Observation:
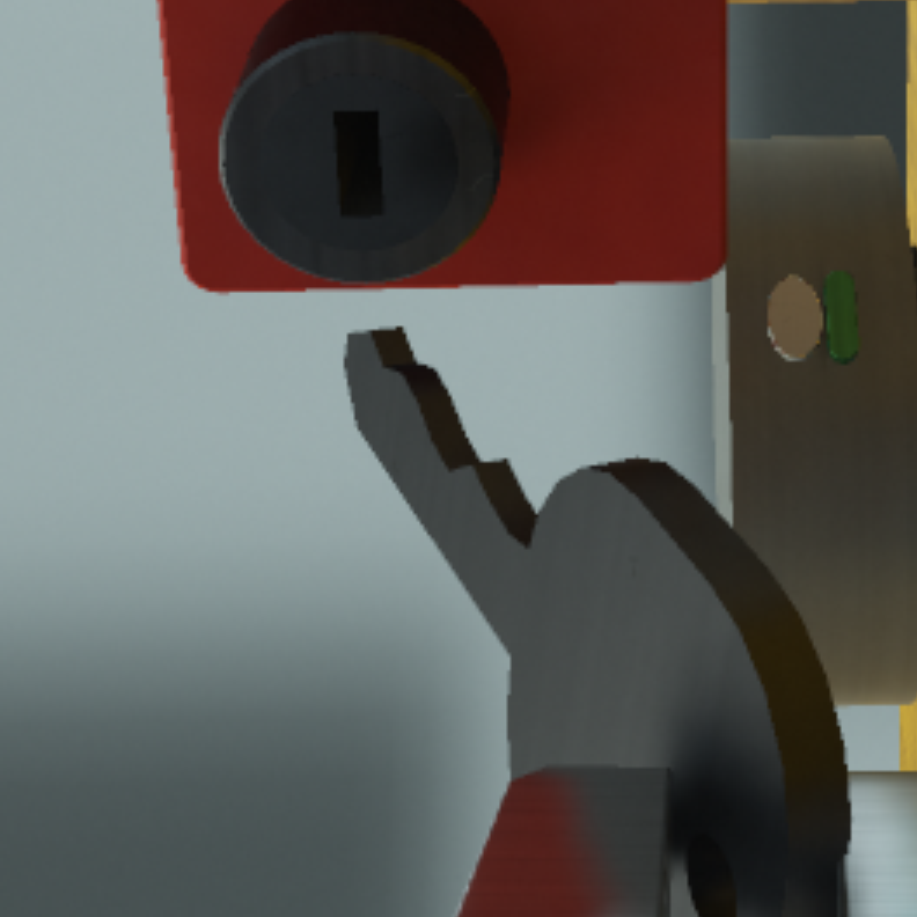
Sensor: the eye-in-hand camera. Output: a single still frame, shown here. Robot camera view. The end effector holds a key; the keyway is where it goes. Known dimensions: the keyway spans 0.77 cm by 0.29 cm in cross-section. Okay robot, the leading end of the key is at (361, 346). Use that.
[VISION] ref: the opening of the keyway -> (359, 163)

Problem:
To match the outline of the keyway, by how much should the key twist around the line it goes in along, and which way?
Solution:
Anticlockwise, 11°.
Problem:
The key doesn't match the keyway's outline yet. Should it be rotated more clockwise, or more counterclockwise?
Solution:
It should be rotated more counterclockwise.
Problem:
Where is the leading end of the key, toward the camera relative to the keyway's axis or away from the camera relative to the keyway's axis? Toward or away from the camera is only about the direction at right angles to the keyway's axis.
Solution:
Away
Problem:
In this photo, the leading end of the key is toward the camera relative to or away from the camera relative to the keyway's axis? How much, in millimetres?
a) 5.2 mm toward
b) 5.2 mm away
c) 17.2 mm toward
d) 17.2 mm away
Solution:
b
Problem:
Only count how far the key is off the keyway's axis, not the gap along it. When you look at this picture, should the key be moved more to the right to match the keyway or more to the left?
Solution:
left
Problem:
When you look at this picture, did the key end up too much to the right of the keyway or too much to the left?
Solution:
right
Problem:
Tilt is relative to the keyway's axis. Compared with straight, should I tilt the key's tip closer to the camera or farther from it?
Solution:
Closer to the camera.
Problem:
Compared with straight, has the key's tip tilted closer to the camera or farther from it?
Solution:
Farther from the camera.
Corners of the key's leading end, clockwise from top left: (347, 333), (380, 328), (375, 359), (343, 364)
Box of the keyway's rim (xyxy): [333, 109, 384, 216]
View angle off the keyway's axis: 30 deg
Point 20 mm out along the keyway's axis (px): (312, 343)
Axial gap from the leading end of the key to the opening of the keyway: 11.8 mm
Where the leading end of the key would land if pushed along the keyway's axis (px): (384, 241)
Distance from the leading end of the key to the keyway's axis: 5.9 mm
